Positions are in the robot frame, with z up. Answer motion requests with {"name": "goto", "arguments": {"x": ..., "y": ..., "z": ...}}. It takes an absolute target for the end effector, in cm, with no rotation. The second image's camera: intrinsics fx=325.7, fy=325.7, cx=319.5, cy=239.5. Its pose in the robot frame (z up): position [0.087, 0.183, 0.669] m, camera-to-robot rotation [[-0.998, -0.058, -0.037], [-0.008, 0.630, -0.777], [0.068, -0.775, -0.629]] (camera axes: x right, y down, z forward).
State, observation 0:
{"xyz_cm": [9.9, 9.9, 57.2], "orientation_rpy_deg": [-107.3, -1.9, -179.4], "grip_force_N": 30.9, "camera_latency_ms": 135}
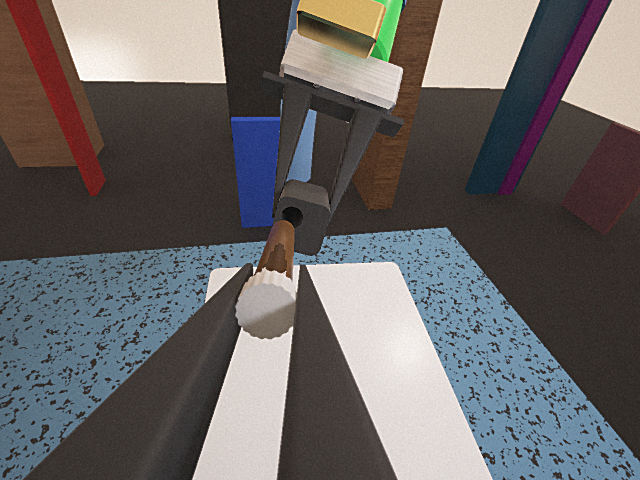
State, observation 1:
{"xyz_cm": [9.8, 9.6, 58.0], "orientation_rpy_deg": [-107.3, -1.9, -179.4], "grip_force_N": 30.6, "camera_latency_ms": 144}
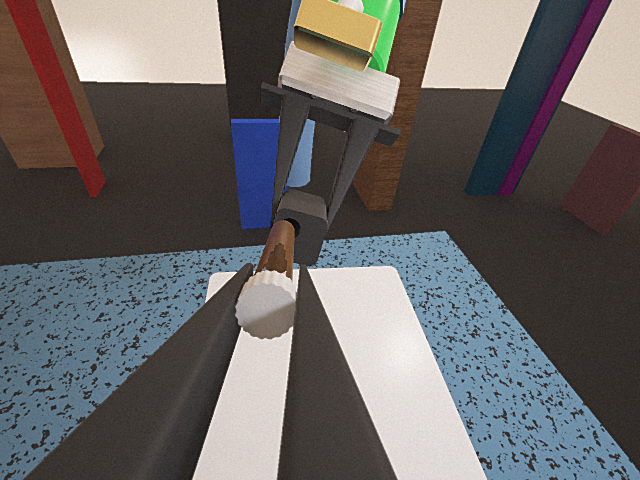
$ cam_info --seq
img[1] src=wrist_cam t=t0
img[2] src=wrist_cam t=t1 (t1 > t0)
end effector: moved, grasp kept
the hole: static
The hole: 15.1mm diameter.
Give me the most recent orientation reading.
[-107.3, -1.9, -179.4]

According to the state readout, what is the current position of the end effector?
[9.8, 9.6, 58.0]

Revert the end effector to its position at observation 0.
{"name": "goto", "arguments": {"x": 9.9, "y": 9.9, "z": 57.2}}

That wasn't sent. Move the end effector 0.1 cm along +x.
{"name": "goto", "arguments": {"x": 9.9, "y": 9.6, "z": 58.0}}
